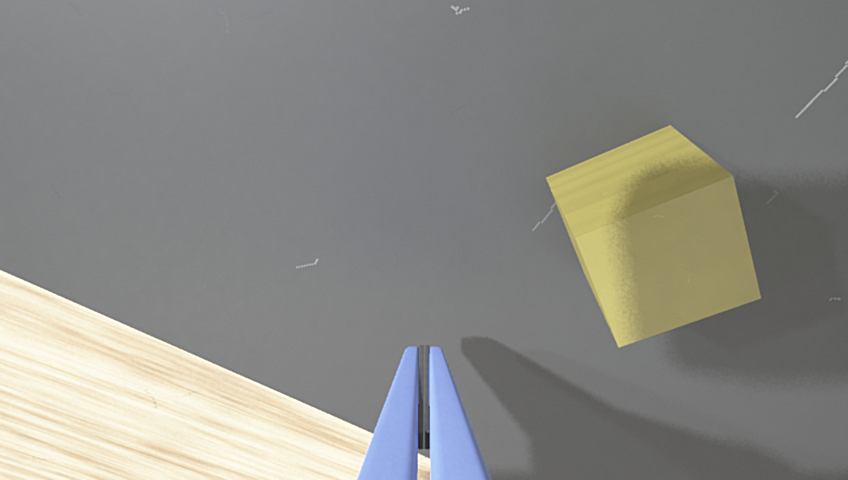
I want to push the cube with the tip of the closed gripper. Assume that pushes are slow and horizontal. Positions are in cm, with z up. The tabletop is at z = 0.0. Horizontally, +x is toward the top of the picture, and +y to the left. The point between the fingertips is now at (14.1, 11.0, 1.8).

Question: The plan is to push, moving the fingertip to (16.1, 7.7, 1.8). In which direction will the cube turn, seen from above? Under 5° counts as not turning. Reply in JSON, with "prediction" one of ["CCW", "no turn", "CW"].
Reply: {"prediction": "no turn"}

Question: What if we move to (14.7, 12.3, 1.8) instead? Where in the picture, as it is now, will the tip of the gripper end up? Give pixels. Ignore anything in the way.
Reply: (362, 331)

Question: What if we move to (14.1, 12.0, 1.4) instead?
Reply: (376, 340)

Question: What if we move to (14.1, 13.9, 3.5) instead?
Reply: (262, 415)
